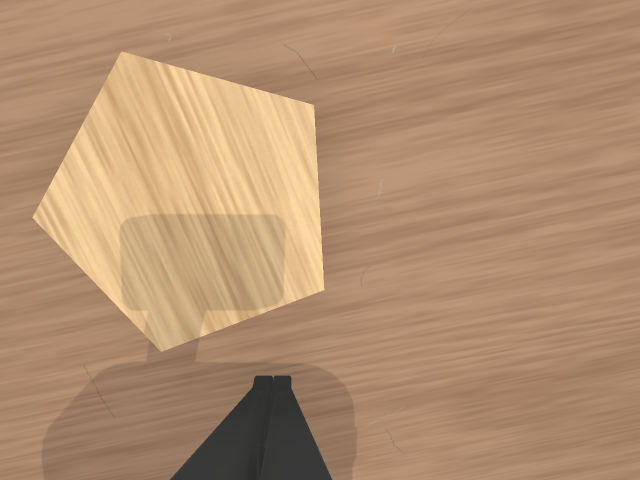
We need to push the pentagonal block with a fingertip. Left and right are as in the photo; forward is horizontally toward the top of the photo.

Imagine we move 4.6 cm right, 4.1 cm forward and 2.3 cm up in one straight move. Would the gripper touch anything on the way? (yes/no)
no

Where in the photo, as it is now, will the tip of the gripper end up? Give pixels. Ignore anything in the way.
(449, 287)

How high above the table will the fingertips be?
3.0 cm

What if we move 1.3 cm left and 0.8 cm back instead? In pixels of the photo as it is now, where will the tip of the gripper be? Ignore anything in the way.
(233, 416)
